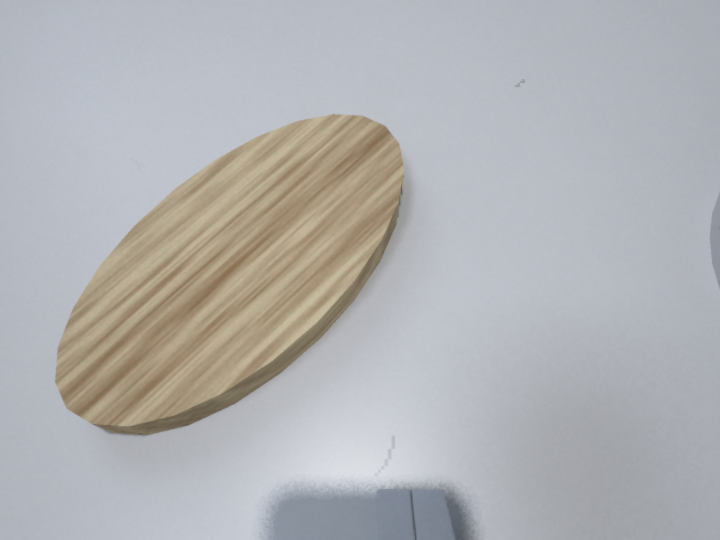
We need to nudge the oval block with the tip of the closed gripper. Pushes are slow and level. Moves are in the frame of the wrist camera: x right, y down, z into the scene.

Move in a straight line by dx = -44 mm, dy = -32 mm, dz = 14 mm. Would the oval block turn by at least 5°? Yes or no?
Yes
